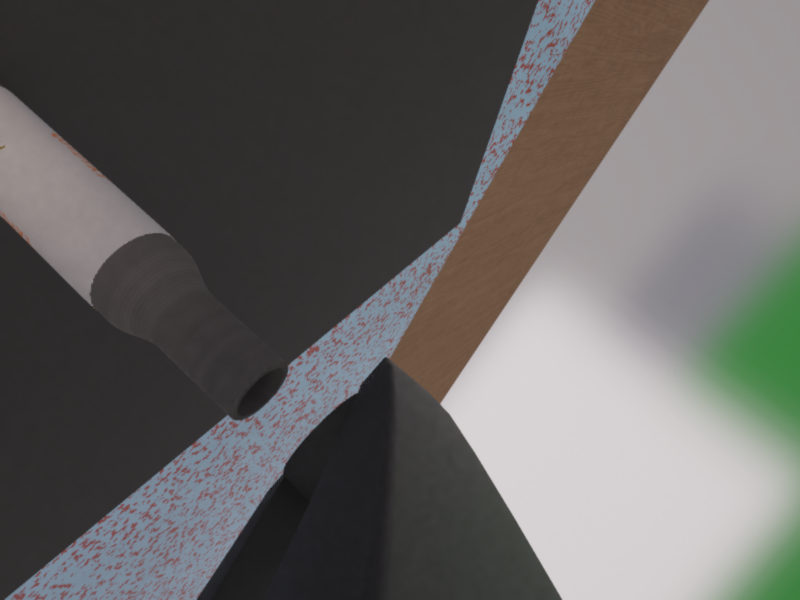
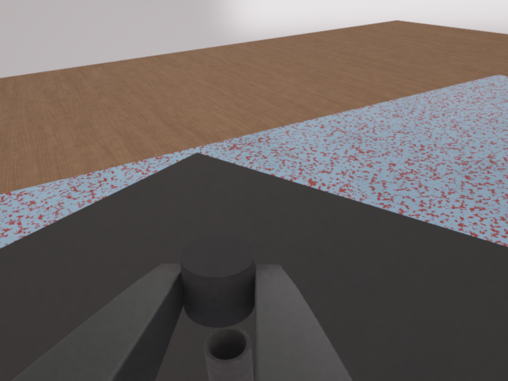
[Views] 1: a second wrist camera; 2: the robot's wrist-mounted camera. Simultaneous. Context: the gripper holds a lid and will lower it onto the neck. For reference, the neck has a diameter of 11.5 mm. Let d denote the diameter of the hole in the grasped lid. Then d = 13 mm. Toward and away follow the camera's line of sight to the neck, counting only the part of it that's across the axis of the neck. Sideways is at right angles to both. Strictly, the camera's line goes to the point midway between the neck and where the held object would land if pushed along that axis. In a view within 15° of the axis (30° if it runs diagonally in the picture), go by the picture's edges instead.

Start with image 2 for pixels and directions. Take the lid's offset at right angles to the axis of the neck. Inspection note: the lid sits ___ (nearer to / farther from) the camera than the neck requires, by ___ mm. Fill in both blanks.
Farther from, 2.9 mm

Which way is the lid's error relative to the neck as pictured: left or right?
Left

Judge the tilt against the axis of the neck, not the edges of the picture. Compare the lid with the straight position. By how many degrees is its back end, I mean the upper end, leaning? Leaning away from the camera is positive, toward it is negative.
+3°

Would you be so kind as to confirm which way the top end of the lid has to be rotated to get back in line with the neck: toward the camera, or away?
Toward

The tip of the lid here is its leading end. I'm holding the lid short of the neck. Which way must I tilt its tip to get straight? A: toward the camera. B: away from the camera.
B

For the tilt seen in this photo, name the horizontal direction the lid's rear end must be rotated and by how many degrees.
Left, 4°
